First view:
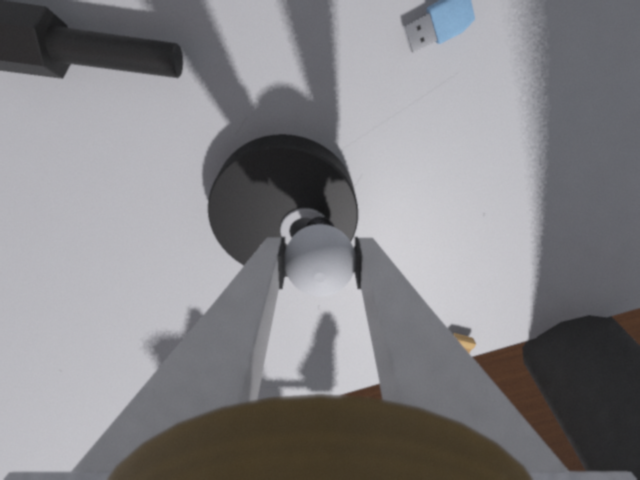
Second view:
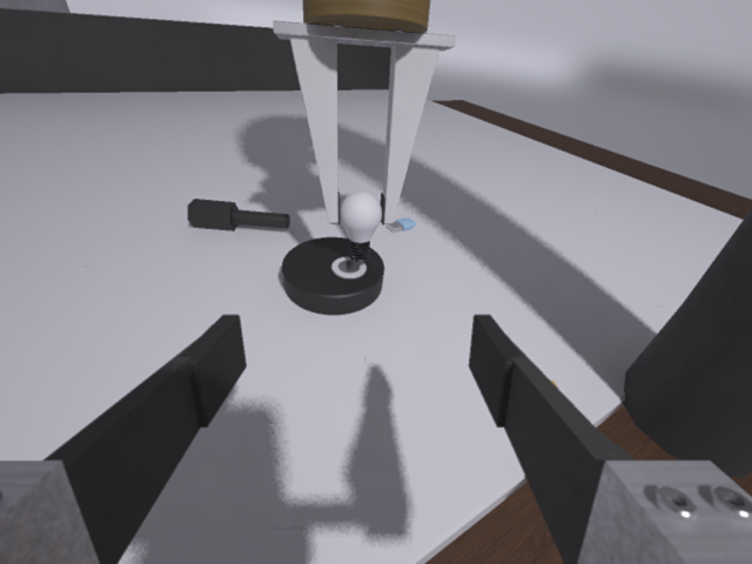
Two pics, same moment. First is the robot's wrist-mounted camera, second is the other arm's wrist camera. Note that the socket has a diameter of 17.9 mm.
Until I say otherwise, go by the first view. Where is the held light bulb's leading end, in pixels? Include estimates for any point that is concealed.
(320, 230)
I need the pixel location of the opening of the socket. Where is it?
(305, 231)
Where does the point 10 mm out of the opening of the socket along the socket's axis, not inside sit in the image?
(304, 241)
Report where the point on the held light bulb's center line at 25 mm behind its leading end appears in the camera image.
(320, 249)
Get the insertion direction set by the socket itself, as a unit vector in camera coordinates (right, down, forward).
[-0.02, -0.54, 0.84]
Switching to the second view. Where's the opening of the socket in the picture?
(349, 266)
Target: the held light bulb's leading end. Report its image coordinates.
(359, 257)
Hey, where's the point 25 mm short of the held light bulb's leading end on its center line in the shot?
(360, 228)
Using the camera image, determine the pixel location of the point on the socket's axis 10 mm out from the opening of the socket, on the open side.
(349, 256)
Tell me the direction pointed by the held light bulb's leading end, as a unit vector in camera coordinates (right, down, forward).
[-0.05, 0.87, 0.48]
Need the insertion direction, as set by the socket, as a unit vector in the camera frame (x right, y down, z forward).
[-0.09, 0.78, 0.62]
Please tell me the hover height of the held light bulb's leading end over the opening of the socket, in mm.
6 mm
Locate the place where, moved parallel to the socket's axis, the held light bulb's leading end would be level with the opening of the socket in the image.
(358, 263)
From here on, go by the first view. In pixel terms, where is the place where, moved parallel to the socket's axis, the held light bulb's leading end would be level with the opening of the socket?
(319, 225)
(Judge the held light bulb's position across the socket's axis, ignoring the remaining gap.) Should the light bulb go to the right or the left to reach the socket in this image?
The left
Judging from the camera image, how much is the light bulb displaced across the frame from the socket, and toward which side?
8 mm toward the right
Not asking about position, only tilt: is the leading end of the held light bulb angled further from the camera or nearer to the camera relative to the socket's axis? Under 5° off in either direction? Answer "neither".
further
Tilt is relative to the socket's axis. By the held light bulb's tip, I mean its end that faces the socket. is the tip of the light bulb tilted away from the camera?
yes
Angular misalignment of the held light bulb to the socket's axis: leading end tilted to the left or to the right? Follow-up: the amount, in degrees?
right, 1°
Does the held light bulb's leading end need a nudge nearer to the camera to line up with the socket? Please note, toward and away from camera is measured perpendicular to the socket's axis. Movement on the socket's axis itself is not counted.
no
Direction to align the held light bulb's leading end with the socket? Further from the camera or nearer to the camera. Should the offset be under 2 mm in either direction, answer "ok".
further
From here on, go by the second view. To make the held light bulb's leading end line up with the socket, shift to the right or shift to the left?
left
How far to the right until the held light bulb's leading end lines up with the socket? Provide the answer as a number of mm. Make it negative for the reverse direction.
-8
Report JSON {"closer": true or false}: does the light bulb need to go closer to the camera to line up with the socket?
{"closer": true}
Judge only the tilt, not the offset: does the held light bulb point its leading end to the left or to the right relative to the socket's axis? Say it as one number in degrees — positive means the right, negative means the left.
+2
